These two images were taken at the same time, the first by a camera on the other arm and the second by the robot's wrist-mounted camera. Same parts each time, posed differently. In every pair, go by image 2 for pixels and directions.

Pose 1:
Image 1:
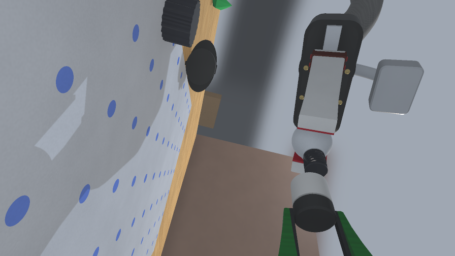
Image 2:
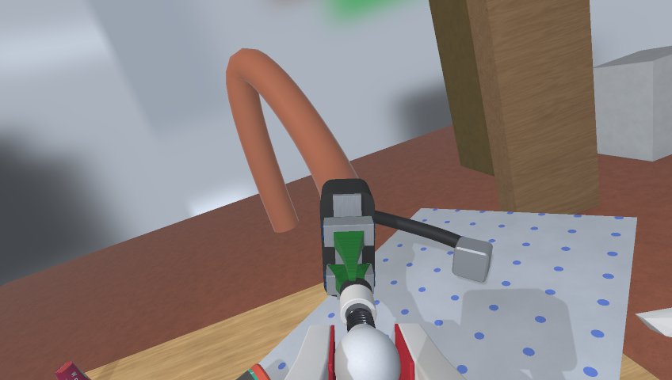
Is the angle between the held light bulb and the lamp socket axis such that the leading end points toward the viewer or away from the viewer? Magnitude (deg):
3° away

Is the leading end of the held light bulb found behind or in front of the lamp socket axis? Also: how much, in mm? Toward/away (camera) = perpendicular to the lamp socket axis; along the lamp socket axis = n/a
6.0 mm in front
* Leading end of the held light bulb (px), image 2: [359, 319]
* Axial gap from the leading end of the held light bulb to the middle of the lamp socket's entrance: 12.0 mm

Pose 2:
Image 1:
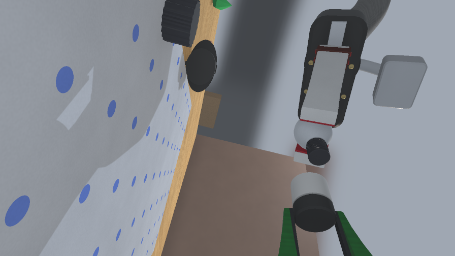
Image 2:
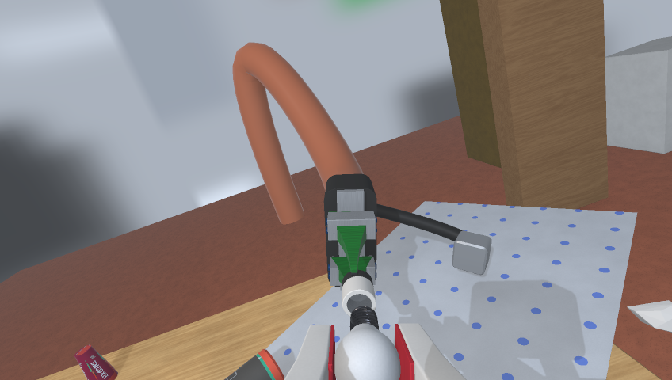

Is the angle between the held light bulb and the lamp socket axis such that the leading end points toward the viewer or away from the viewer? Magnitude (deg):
1° away

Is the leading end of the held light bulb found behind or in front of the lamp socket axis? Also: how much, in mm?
9.5 mm in front
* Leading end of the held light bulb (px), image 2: [363, 316]
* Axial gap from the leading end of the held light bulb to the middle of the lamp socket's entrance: 23.5 mm

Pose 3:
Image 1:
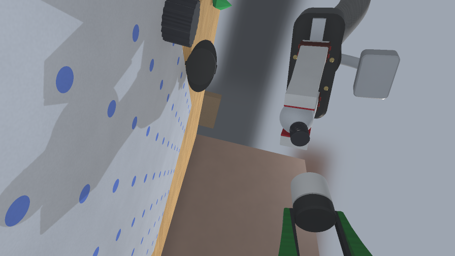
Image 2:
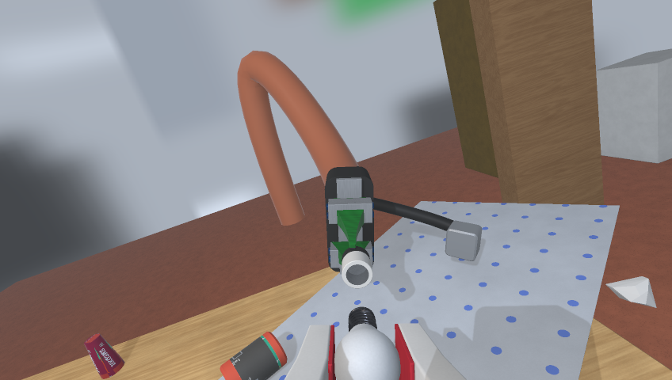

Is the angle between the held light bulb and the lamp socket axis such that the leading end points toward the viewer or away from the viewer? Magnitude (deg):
0°
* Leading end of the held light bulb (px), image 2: [361, 317]
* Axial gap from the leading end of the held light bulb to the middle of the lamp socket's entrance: 44.8 mm

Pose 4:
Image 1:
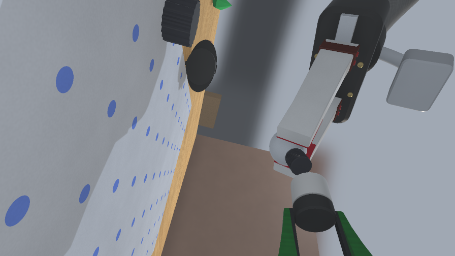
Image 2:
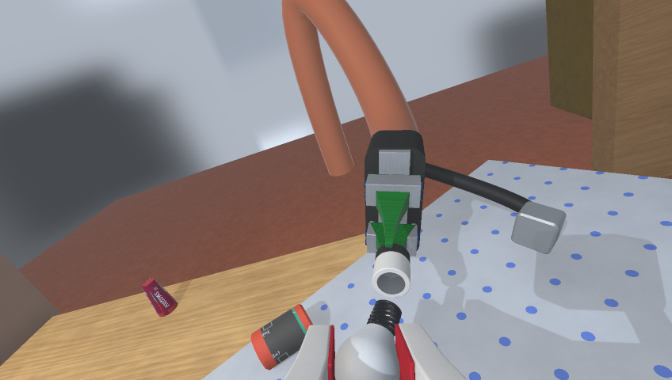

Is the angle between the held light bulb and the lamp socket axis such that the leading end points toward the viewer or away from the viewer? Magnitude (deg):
12° toward

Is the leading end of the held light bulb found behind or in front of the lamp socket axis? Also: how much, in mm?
2.2 mm behind
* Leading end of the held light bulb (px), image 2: [388, 308]
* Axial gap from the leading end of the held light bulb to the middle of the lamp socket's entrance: 15.5 mm
